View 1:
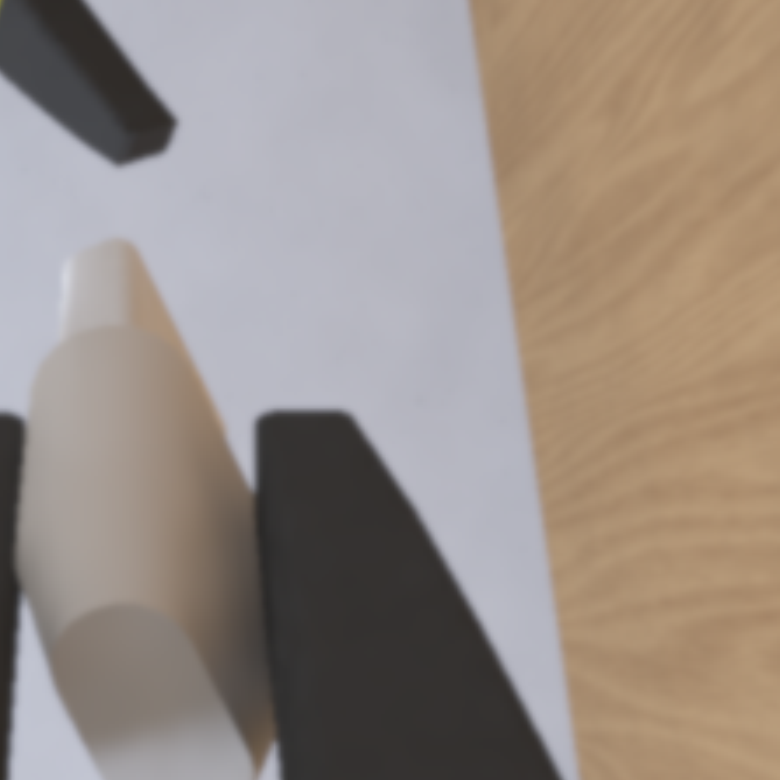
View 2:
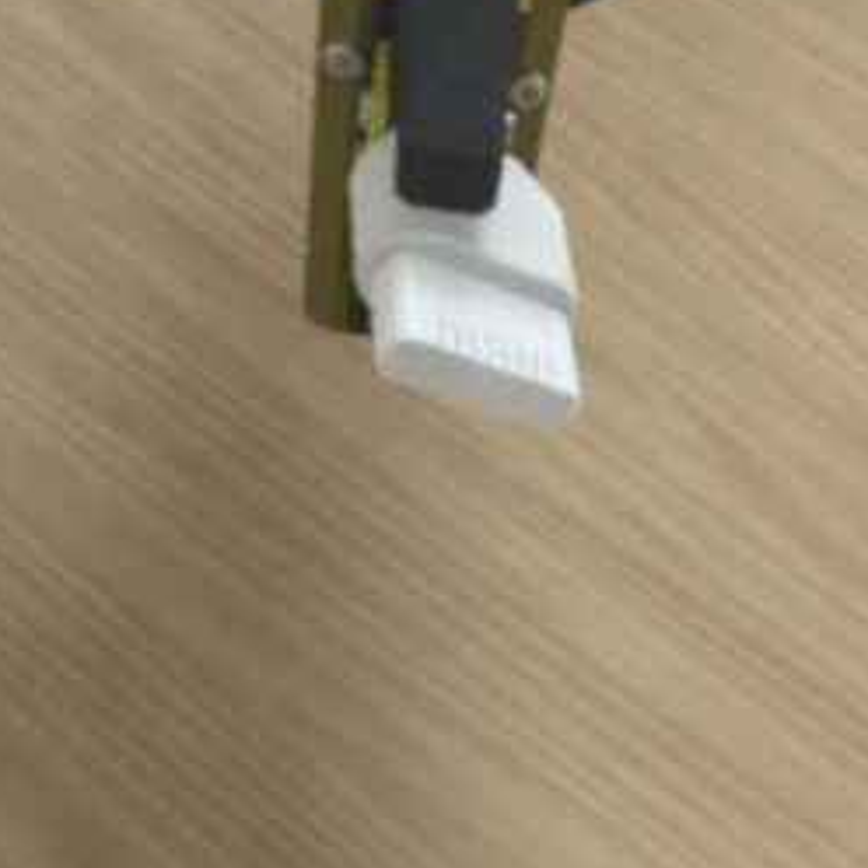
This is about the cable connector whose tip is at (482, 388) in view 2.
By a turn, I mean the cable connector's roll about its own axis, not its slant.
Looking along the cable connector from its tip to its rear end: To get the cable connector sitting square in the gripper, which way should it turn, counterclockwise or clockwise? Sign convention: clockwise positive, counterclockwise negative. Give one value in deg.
-24

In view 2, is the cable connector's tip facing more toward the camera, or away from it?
toward

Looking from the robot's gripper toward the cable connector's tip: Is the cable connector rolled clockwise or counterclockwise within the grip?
counterclockwise
